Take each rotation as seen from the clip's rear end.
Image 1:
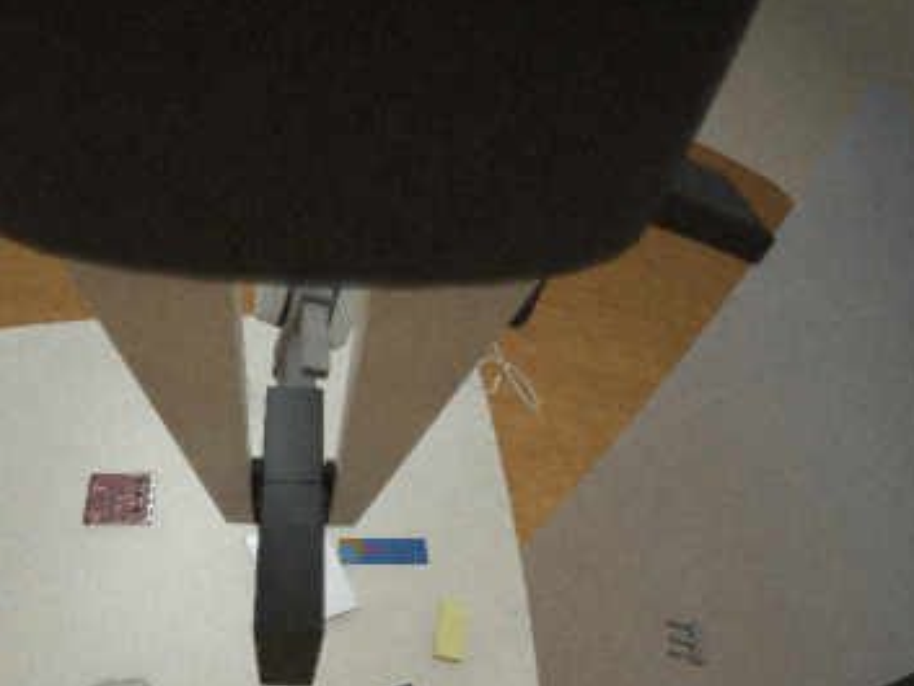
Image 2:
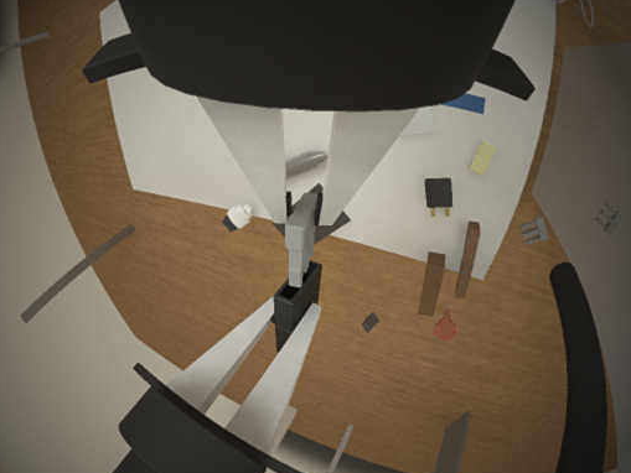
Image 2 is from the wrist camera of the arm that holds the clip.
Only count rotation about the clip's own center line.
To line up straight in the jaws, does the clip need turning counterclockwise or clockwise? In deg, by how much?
counterclockwise, 13 degrees
